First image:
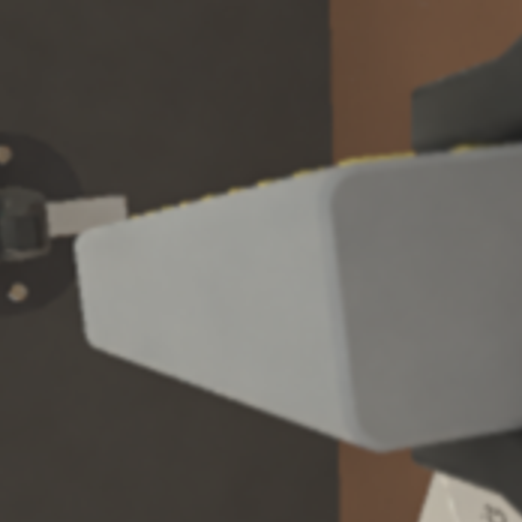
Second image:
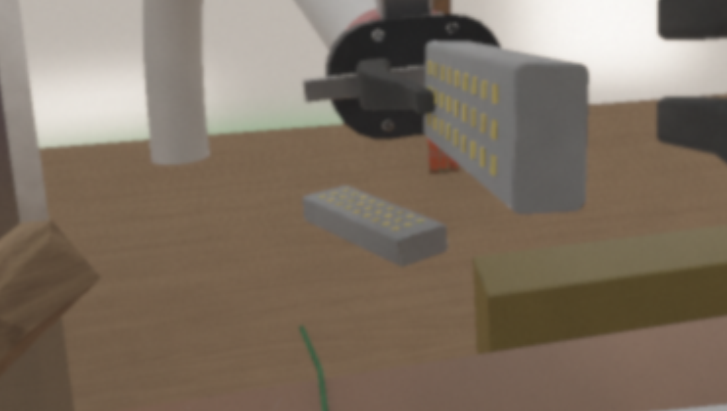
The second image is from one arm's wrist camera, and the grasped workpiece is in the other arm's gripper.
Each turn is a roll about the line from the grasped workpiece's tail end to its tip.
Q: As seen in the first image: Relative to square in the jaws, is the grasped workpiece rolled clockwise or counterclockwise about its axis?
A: Counterclockwise
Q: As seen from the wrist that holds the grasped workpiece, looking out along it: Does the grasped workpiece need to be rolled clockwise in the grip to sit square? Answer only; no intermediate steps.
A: Yes
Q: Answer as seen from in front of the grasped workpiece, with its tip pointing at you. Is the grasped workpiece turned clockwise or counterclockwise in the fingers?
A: Clockwise
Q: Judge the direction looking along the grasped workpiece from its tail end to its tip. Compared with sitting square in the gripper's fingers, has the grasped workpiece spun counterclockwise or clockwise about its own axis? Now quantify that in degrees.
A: Counterclockwise, 7°
